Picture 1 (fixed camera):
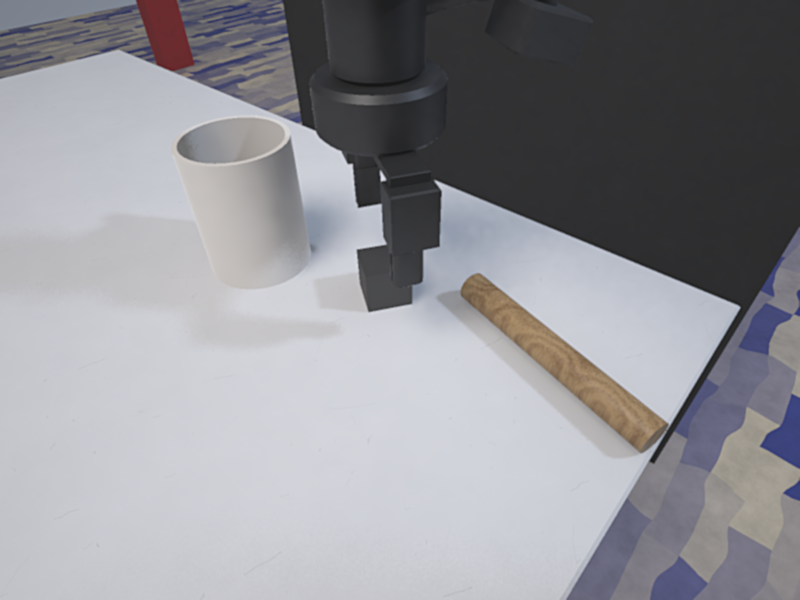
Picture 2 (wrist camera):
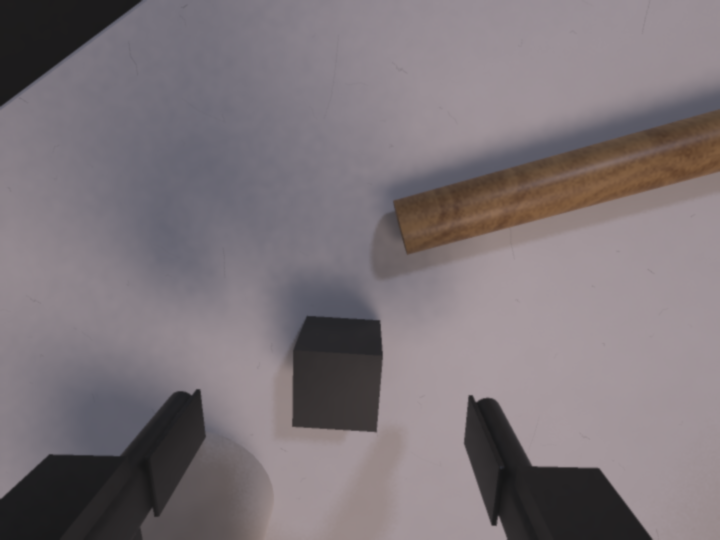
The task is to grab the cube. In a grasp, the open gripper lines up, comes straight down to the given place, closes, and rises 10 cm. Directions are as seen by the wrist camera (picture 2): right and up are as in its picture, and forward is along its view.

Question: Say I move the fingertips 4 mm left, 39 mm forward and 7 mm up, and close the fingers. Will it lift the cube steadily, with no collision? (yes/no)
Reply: yes

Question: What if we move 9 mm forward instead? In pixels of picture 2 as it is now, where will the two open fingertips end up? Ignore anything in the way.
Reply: (213, 403) and (459, 408)

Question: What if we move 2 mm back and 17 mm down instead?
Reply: (201, 467) and (467, 473)

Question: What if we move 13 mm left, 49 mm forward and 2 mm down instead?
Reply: (219, 377) and (407, 381)

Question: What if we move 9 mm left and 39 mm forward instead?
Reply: (219, 379) and (420, 383)
